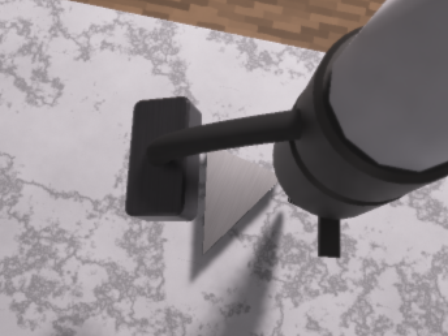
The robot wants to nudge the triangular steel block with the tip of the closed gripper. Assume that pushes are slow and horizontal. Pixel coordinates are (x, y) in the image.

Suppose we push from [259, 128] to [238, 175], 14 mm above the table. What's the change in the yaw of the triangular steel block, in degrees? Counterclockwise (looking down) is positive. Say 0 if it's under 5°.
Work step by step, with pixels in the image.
In the image, it goes mostly down.
The center of mass is at [230, 193].
The push's line passes through the center of mass.
Pushing down, through the center of mass, slides it with almost no turn.
Answer: 0
